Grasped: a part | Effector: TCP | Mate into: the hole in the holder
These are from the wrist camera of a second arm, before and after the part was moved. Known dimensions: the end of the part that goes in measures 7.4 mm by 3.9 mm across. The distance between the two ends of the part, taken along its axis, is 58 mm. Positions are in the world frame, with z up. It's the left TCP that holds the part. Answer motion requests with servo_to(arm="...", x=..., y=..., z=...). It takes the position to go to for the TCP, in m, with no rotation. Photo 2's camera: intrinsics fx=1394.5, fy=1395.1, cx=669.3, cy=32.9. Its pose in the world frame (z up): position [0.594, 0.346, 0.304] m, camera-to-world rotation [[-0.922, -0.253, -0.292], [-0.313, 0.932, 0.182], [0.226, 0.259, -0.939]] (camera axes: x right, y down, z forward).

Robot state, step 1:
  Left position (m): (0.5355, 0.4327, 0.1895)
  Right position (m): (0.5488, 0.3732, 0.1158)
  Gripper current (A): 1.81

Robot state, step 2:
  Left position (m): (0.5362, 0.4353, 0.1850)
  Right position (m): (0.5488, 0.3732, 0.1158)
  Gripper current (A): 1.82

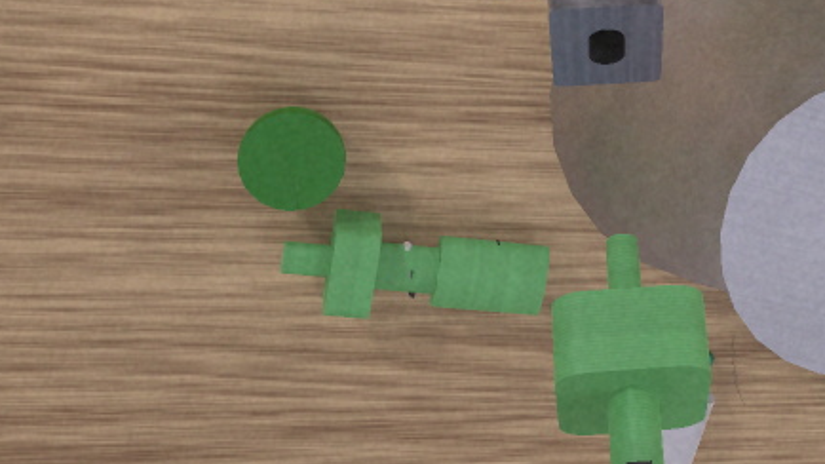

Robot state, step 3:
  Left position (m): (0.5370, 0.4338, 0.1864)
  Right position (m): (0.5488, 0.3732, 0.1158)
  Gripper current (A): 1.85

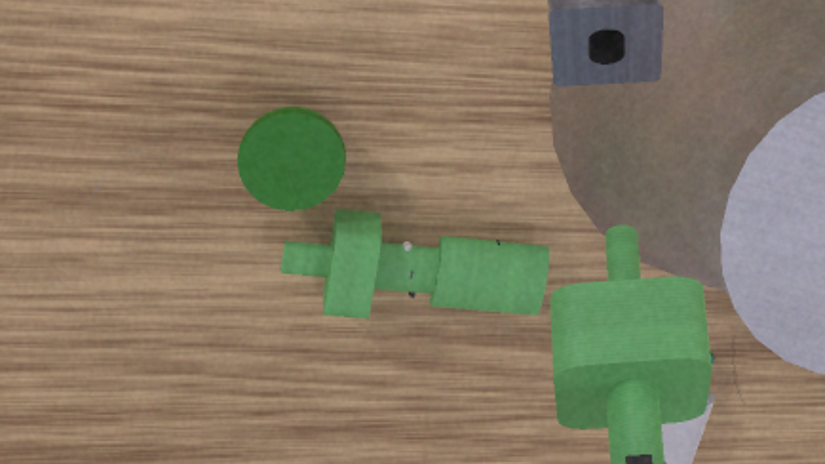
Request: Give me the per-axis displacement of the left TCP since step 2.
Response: (0.0008, -0.0015, 0.0014)
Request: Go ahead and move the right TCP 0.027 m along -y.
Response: servo_to(arm="right", x=0.5488, y=0.3462, z=0.1158)
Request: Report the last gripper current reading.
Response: 1.85 A
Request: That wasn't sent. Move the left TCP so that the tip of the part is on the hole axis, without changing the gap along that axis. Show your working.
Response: Now at (0.5370, 0.4338, 0.1864)
Move by (0.0000, 0.0001, -0.0001)
x: 0.5370 + 0.0000 = 0.5370
y: 0.4338 + 0.0001 = 0.4339
z: 0.1864 - 0.0001 = 0.1863
Answer: servo_to(arm="left", x=0.5370, y=0.4339, z=0.1863)
